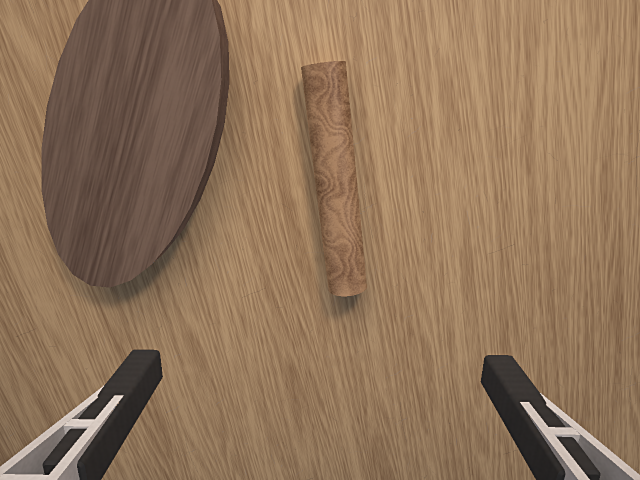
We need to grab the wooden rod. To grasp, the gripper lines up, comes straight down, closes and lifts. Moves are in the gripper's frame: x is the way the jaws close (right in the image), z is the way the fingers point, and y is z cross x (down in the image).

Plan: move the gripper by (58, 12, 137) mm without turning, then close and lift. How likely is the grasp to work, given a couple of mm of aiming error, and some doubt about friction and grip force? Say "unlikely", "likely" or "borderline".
unlikely

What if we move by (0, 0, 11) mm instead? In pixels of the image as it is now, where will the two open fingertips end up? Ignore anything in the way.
(176, 341) and (468, 346)

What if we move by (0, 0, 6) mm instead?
(169, 351) and (474, 356)

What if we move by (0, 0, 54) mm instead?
(212, 285) and (433, 288)

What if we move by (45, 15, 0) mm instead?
(325, 412) and (635, 417)

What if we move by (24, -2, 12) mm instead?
(254, 334) and (546, 339)

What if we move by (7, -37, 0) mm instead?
(174, 236) and (528, 241)

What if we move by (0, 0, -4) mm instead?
(156, 373) and (487, 378)
